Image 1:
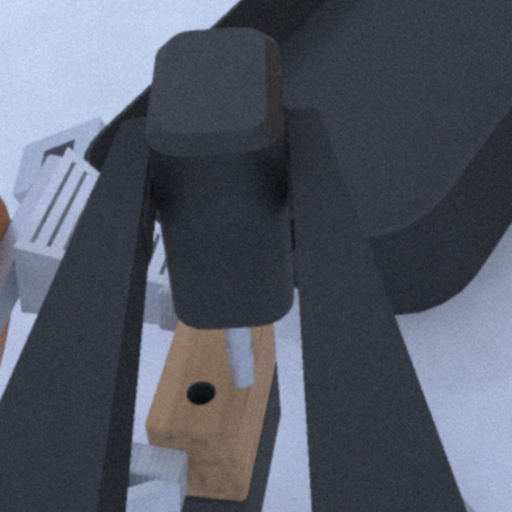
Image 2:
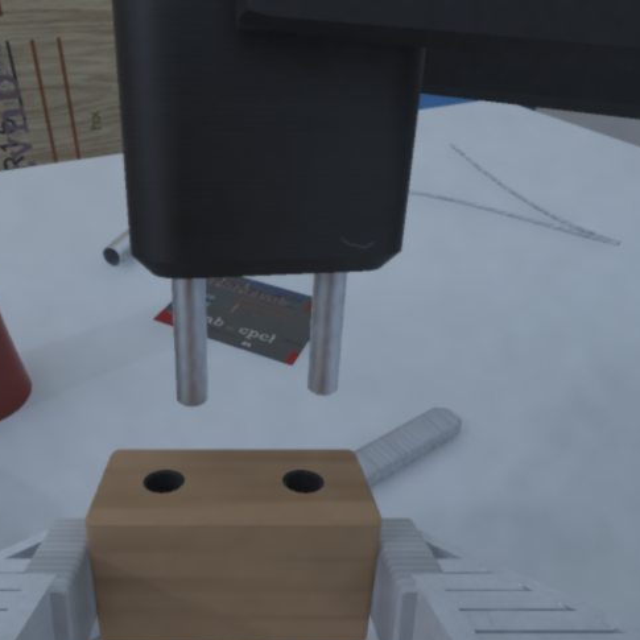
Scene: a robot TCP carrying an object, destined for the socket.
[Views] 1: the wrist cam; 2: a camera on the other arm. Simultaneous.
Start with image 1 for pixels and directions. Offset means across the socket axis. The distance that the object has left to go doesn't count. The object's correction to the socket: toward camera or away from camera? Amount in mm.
Away from camera, 5.7 mm.
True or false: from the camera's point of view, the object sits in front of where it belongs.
True
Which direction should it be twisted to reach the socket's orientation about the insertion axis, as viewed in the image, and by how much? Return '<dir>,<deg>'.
clockwise,11
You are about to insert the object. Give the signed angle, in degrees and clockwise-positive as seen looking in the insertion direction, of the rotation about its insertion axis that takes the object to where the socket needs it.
+11°
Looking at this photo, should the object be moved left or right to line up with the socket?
It should be moved left.
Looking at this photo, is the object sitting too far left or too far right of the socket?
It's sitting too far right.
